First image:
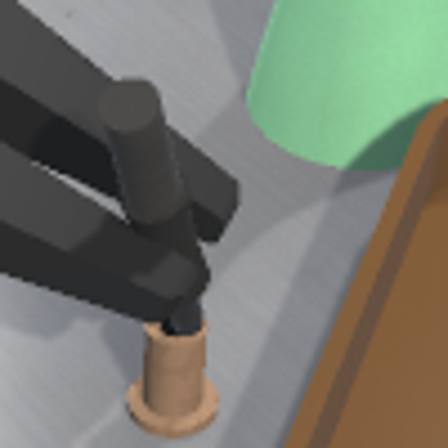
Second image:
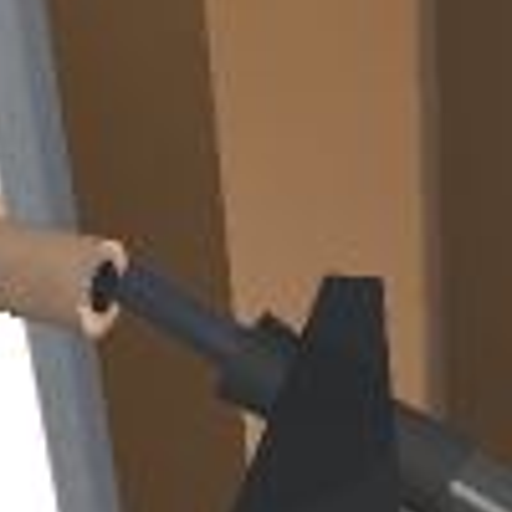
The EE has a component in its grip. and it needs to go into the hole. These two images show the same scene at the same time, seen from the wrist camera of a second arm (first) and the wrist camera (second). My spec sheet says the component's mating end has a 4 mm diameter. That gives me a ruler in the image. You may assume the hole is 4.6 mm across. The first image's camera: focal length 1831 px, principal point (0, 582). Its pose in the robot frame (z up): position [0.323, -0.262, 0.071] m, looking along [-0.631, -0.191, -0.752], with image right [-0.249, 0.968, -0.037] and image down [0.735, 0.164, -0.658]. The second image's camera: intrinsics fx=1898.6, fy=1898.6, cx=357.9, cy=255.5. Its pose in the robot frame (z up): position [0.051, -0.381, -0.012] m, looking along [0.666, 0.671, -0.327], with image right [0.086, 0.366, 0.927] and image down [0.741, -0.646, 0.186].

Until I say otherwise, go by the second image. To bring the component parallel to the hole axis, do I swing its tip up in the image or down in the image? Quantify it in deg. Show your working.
Tip at (123, 279)
30 mm back along its center line: (443, 478)
If it were straight, that would be at (479, 355)
The difference has a component of 131.0 px down in the image
At about 13.1 px/mm, that's 131.0 / 13.1 = 10.0 mm
Its back end leans asin(10.0 / 30) = 19° that way, so its tip points up in the image
Final answer: Down, 19°
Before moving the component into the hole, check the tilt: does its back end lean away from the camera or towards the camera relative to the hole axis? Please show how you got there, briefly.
If it were straight, the component would be seen about 64° from end-on
It's seen about 79° from end-on
Its back end leans 79 - 64 = 15° away from the camera, so its tip points towards the camera
Final answer: Away
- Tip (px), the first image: (188, 322)
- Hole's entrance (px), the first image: (176, 324)
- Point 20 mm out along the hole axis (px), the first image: (182, 192)
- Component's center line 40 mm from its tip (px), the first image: (139, 143)
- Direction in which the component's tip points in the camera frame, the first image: [0.22, 0.33, 0.92]
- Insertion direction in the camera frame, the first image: [0.04, 0.66, 0.75]
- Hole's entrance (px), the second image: (103, 287)
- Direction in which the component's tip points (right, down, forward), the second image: [-0.85, -0.52, 0.10]
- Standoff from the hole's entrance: 0.9 mm
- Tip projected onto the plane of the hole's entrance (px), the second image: (113, 277)
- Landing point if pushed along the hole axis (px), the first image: (188, 327)
